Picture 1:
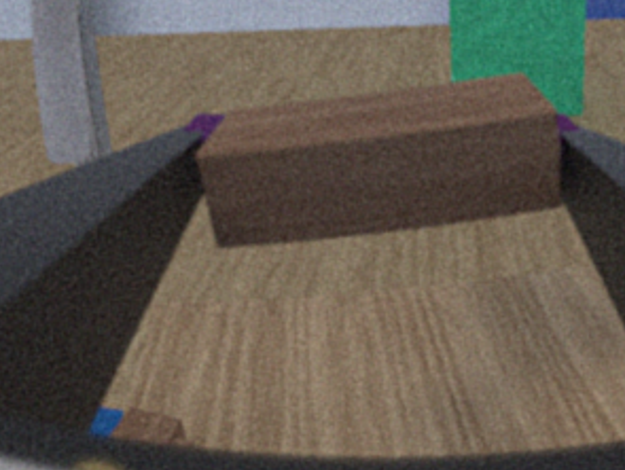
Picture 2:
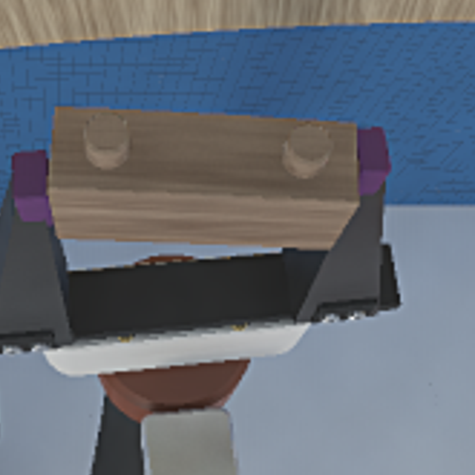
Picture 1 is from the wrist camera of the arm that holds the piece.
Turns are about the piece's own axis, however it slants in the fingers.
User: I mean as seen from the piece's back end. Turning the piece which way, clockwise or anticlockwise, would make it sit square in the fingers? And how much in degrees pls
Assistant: 8° clockwise

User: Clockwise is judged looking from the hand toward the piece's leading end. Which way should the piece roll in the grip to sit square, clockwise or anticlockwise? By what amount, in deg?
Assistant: 8° clockwise

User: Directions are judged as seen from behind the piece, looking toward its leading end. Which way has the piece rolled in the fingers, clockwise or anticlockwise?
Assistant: Anticlockwise

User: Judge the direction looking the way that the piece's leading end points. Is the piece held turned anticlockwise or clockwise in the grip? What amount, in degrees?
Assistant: 8° anticlockwise

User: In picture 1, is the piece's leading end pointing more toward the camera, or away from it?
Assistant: Away
